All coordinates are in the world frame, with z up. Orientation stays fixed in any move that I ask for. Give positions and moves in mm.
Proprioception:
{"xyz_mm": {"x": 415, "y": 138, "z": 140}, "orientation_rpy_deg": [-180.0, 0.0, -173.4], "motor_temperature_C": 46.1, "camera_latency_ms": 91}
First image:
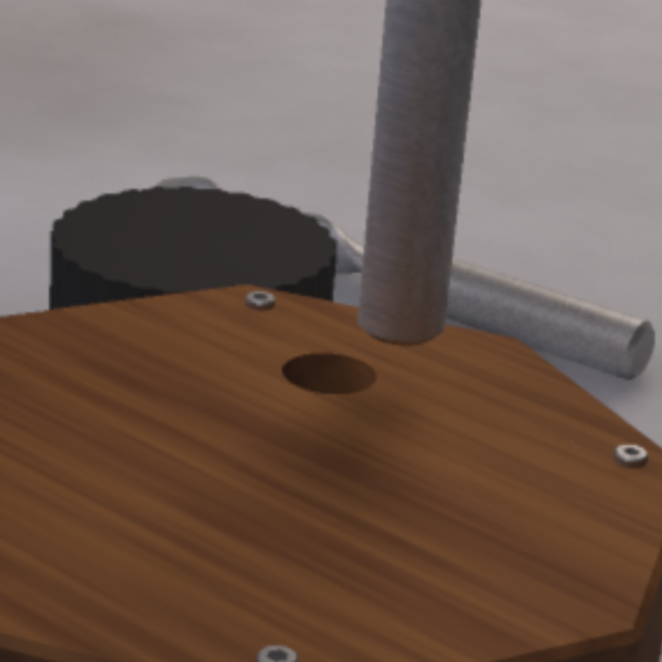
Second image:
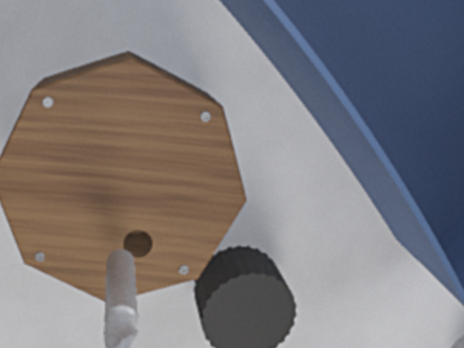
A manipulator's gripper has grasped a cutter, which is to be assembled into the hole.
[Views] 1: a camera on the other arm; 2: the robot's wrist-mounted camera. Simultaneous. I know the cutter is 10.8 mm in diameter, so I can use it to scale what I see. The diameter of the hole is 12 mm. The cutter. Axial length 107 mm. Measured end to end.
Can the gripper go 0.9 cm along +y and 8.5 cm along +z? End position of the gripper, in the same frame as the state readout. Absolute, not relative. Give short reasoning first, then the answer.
Now at {"x": 415, "y": 138, "z": 140}
Move by {"x": 0, "y": 9, "z": 85}
x: 415 + 0 = 415
y: 138 + 9 = 147
z: 140 + 85 = 225
=> {"x": 415, "y": 147, "z": 225}
